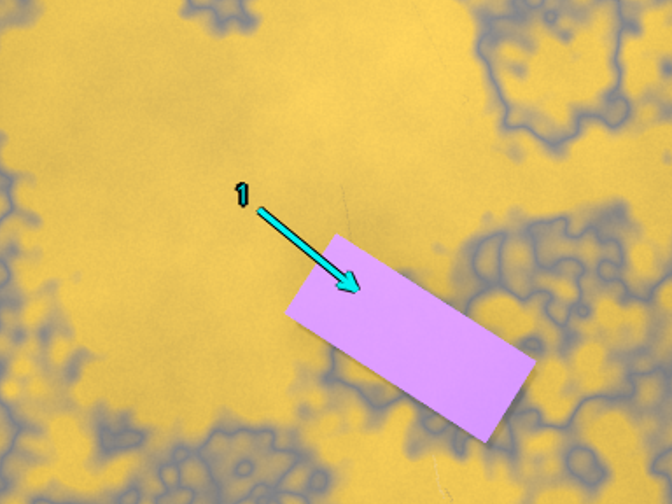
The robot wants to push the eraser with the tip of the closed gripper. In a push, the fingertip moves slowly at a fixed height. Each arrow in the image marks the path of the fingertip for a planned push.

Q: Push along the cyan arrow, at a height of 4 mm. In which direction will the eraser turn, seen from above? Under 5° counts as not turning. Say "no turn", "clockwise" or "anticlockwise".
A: no turn
